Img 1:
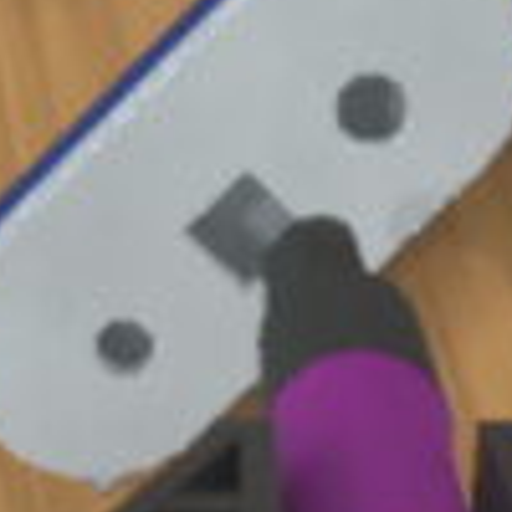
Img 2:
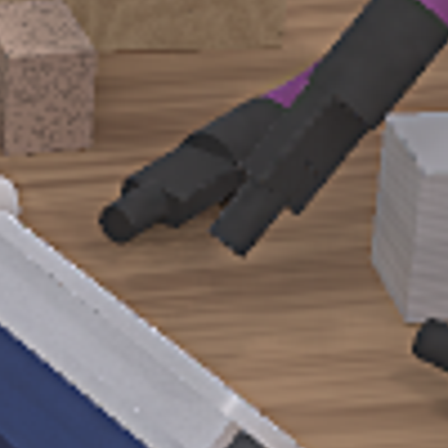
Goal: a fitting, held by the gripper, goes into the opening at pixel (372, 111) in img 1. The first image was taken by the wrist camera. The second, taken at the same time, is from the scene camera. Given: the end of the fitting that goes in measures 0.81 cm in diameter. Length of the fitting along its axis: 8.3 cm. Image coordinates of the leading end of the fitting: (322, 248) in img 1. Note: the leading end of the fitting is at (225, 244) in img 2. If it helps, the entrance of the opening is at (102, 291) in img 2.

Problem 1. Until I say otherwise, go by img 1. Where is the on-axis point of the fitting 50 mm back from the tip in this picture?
(354, 422)

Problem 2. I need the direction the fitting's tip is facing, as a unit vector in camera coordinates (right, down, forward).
[0.01, -0.22, 0.97]

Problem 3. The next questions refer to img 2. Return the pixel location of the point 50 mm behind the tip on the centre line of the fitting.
(407, 23)

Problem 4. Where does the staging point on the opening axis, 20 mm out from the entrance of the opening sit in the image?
(173, 204)

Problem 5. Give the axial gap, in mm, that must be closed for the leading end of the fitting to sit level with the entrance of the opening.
20 mm

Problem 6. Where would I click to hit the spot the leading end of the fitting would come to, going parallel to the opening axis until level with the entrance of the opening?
(153, 332)

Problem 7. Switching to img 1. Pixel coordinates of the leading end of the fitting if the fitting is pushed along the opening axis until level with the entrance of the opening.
(313, 203)

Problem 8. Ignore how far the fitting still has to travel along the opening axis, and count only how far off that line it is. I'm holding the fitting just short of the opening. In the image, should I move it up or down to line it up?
up

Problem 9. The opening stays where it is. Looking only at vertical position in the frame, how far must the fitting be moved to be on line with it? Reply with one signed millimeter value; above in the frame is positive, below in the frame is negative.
+12 mm

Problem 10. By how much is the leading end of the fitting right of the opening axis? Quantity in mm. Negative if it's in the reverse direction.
-7

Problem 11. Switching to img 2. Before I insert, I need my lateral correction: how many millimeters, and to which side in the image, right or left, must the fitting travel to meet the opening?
12 mm, left

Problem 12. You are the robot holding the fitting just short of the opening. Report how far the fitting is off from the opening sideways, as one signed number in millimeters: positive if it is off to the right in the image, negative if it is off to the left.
+12 mm
